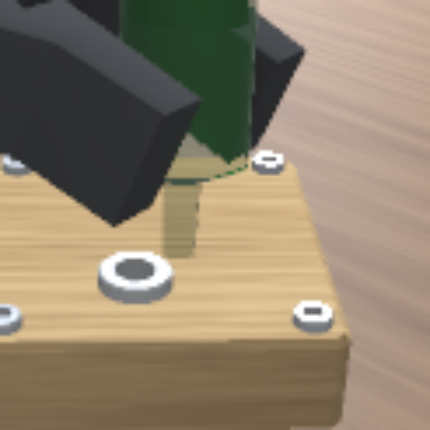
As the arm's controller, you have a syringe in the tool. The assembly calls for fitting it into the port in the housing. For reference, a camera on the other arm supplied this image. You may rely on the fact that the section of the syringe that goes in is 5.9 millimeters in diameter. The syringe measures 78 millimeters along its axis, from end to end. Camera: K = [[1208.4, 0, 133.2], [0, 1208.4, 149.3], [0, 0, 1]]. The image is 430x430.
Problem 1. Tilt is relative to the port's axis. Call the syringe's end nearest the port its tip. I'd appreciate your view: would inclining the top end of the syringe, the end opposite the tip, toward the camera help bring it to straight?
Yes

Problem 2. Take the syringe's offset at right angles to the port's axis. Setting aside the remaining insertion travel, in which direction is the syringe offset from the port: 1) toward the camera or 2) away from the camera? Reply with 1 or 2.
1

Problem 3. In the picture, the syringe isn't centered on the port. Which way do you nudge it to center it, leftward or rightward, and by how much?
Leftward, 7 mm
